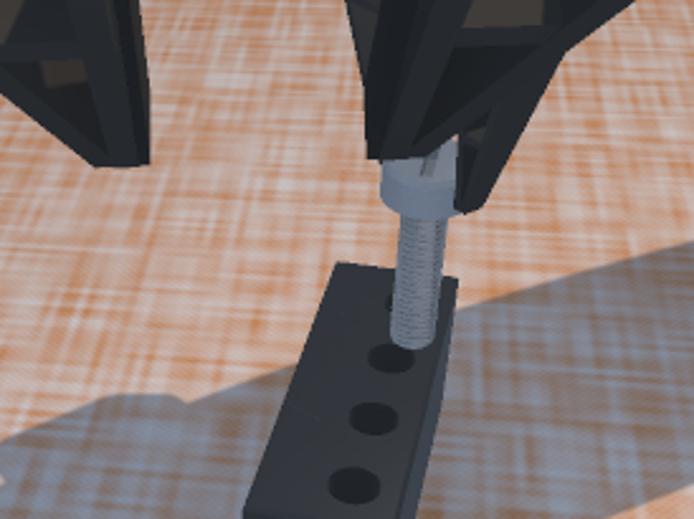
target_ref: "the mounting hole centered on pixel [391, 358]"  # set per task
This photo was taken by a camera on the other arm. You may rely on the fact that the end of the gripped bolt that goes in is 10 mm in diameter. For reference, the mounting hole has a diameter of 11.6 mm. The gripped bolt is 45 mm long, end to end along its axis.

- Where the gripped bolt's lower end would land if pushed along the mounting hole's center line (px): (406, 386)
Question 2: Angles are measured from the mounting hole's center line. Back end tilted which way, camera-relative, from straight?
Toward the camera.
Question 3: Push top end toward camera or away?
away
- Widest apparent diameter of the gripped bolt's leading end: 44 px
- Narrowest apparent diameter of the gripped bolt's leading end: 27 px
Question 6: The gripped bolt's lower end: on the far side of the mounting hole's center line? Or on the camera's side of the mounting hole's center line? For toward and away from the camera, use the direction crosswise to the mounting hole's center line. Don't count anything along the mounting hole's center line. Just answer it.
Camera's side
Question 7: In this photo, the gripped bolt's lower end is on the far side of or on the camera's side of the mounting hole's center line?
Camera's side
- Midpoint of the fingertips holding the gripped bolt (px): (429, 185)
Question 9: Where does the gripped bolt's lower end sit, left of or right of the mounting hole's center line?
Right
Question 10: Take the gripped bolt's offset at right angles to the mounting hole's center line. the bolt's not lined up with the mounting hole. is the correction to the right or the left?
to the left
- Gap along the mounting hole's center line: 14.5 mm
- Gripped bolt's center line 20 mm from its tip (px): (419, 263)
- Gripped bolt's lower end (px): (411, 335)
